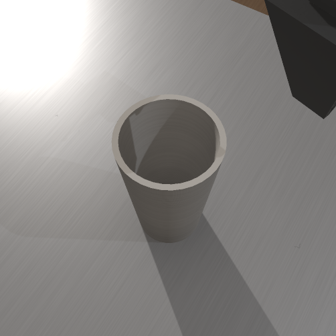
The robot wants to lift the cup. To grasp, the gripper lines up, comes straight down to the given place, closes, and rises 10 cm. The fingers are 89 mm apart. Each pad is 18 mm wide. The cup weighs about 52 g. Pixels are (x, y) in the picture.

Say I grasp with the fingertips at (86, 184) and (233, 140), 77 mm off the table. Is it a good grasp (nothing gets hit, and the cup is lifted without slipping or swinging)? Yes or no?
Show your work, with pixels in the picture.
Way in: clear.
The fingers overlap it by 20 mm from their tips.
Width at the pads: 60 mm
Once gripped, the pads press on it about 5° from head-on.
Weight: about 52 g
Center of mass: (169, 183), 2 mm horizontally from the middle of where it's gripped
The pads can hold that.
Answer: Yes
